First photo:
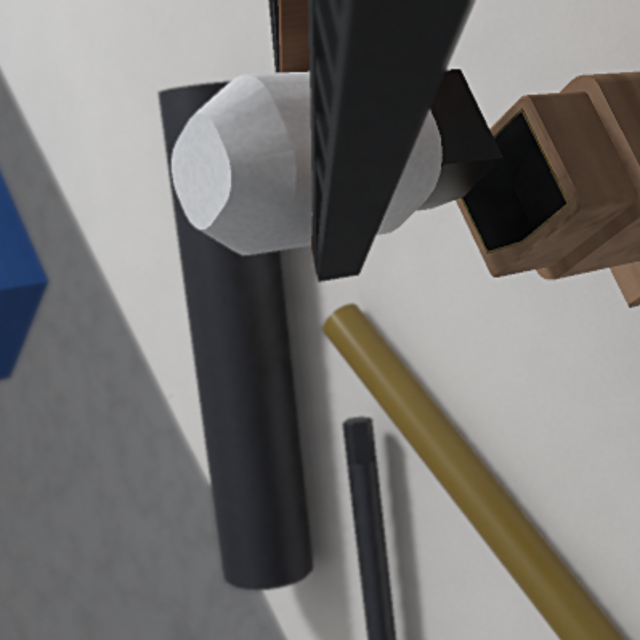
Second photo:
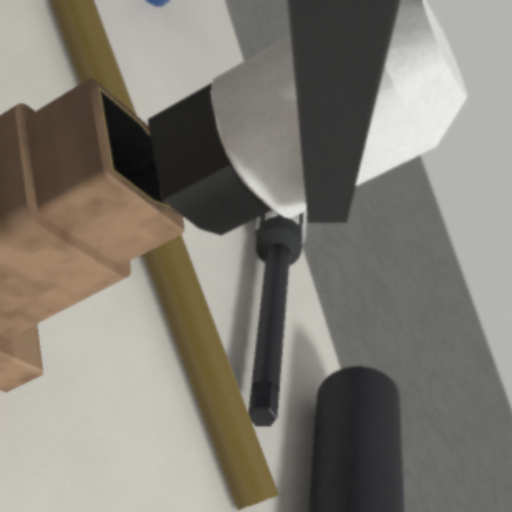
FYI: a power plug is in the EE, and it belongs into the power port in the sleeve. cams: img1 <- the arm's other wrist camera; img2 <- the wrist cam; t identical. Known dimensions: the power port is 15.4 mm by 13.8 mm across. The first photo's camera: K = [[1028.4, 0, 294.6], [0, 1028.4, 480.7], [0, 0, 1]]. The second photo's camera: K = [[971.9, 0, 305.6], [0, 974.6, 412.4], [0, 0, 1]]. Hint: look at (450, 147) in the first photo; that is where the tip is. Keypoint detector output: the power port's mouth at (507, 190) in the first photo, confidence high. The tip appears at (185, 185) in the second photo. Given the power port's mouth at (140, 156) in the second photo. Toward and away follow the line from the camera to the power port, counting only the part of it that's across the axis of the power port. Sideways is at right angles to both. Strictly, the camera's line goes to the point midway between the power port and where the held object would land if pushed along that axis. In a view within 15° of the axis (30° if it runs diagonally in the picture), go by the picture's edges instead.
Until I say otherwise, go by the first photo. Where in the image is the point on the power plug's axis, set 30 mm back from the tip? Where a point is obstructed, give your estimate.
(266, 166)
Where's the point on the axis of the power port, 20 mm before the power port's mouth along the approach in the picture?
(396, 206)
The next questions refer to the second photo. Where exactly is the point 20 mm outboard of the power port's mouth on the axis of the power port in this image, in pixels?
(259, 89)
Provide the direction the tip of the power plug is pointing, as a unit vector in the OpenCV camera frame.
[-0.87, 0.35, 0.35]
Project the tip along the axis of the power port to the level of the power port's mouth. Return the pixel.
(152, 203)
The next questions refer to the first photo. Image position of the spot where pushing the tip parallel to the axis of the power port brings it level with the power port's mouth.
(480, 144)
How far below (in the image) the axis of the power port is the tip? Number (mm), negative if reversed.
-6.5
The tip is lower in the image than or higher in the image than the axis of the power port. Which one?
Higher
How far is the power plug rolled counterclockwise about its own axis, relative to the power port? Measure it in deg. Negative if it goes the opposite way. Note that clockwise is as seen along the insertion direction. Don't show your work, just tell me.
0
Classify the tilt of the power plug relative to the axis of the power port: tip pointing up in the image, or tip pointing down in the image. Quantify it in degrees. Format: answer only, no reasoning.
0°
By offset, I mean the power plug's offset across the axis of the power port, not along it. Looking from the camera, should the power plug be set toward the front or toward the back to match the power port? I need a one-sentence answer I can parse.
It should be set toward the front.
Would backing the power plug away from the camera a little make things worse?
Yes
